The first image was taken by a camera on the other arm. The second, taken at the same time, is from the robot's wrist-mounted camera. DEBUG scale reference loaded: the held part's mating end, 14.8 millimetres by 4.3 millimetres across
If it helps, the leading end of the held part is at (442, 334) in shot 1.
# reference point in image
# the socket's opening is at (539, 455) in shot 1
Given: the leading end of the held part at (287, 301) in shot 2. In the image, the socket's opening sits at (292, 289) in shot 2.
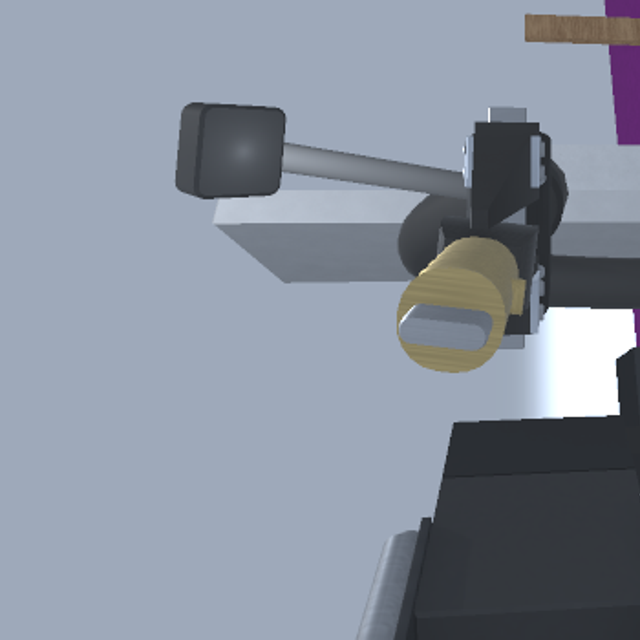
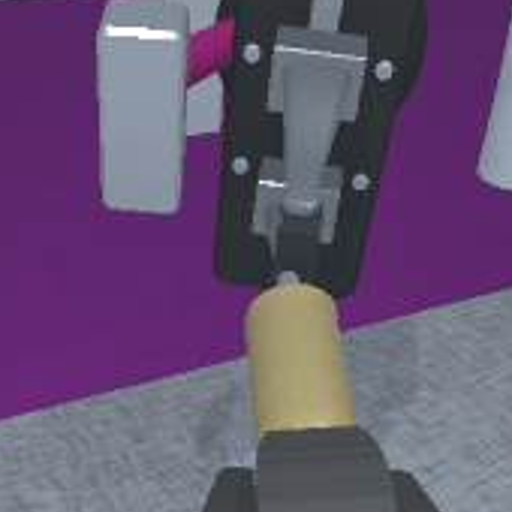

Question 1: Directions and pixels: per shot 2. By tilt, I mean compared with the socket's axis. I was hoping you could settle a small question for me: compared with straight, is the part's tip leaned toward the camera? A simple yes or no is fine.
Yes
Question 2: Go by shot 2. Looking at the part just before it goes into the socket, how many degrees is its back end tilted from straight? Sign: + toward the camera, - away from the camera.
-3°
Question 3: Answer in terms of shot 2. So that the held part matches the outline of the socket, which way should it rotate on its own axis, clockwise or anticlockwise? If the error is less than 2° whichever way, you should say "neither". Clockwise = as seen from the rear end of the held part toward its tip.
Clockwise
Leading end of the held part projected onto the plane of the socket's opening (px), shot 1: (405, 452)
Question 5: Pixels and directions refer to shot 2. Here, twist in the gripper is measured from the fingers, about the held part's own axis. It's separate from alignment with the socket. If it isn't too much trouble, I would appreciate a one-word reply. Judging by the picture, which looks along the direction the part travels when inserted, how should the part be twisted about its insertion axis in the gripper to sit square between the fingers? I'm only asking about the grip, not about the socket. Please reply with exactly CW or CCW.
CW
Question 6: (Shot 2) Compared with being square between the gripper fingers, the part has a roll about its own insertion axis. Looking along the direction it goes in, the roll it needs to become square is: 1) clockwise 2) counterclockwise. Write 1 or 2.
1
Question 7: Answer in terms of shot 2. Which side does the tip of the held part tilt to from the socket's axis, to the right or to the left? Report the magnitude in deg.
Left, 9°
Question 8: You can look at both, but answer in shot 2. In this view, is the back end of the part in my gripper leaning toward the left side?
No
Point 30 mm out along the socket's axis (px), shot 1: (537, 333)
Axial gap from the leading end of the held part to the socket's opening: 2.88 cm
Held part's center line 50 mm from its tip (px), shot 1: (481, 268)
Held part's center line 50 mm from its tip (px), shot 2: (313, 488)
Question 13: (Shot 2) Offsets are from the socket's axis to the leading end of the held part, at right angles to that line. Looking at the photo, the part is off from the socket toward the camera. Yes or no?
Yes
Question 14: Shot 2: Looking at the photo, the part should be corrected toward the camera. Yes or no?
No
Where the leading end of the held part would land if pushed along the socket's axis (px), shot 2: (296, 228)
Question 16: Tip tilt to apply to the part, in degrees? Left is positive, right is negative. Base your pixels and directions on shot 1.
-4°
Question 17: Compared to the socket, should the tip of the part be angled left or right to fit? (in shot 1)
Right.
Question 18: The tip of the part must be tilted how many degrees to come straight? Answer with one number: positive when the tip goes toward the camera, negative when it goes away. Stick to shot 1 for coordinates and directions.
-9°
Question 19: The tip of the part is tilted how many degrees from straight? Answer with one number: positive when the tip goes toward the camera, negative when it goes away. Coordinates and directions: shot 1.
+9°
